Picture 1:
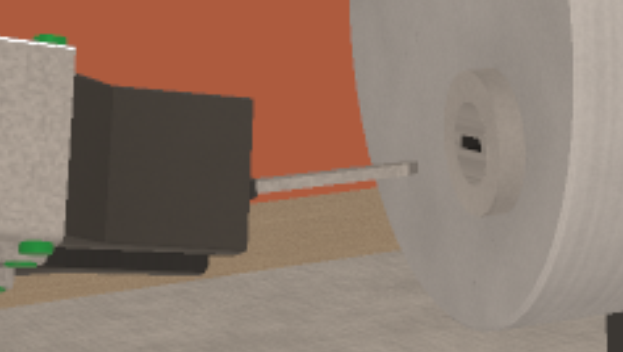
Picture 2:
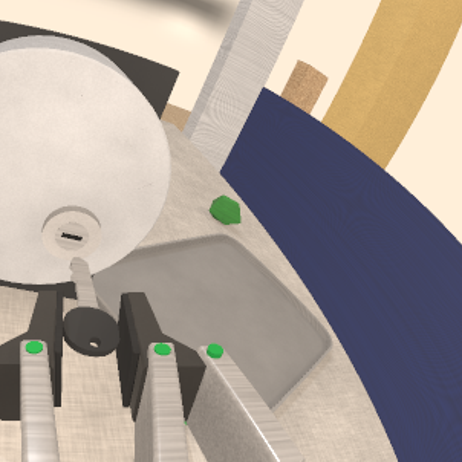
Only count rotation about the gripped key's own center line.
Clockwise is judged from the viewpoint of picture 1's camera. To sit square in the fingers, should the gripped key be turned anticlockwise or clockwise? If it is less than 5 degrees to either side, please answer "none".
anticlockwise

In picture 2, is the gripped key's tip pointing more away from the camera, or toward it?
away
